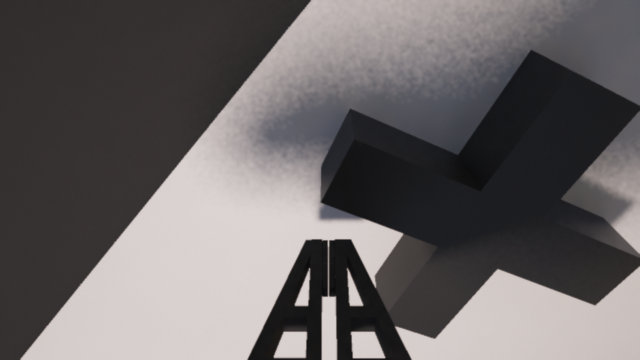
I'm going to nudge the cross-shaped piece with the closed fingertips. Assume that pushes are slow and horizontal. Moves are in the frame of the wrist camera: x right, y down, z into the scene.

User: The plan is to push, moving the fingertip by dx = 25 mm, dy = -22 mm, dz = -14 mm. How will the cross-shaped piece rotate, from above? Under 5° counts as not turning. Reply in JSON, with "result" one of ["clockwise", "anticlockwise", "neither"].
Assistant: {"result": "clockwise"}
